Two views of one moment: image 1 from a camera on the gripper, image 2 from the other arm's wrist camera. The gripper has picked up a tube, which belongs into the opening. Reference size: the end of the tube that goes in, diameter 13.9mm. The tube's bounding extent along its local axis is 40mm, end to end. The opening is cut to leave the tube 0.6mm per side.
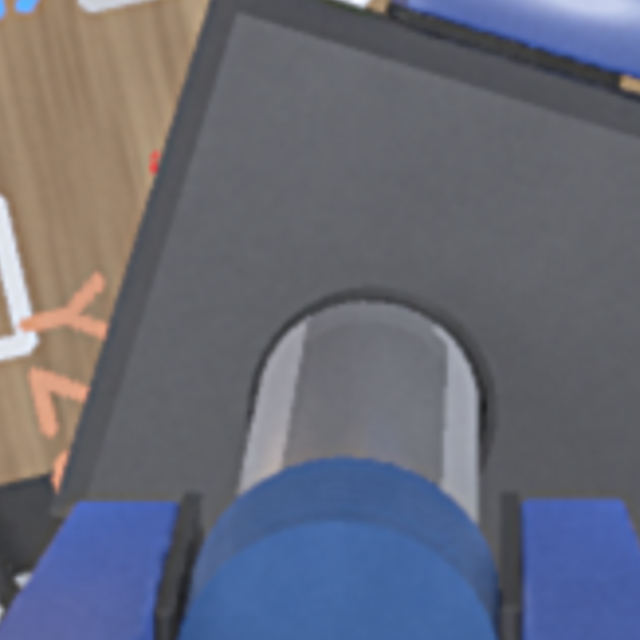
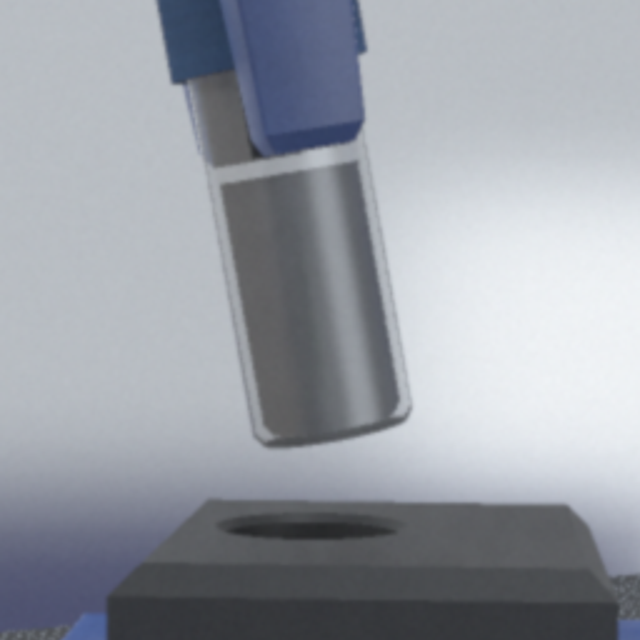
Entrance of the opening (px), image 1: (372, 411)
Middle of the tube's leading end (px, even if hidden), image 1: (368, 401)
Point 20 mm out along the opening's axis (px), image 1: (363, 465)
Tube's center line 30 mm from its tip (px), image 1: (347, 593)
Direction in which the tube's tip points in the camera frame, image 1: [-0.01, -0.19, 0.98]
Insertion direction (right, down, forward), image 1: [-0.02, 0.00, 1.00]
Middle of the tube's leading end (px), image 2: (335, 431)
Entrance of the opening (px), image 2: (312, 525)
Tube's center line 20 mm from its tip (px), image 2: (294, 201)
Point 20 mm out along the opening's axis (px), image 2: (315, 290)
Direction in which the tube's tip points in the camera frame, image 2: [0.17, 0.98, 0.06]
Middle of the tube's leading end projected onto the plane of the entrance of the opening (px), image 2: (334, 524)
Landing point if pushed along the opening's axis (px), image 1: (372, 382)

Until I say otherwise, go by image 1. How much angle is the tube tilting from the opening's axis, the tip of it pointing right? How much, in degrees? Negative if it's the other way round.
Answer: 1

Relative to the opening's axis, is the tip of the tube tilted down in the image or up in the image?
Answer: Up

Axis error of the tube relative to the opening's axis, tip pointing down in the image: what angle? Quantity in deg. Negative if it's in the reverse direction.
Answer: -11

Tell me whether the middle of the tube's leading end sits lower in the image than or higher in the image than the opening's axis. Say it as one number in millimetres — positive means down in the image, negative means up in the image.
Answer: -2

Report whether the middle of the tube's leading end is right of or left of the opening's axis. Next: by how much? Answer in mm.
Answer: 0 mm

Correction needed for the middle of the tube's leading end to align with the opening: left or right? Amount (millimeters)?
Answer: 0 mm

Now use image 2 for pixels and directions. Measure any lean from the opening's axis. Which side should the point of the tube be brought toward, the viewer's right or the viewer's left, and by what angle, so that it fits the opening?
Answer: The viewer's left, 11°

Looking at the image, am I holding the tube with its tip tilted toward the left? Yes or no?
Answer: No

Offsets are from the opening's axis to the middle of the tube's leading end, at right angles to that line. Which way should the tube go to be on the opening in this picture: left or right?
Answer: left

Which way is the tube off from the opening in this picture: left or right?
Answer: right
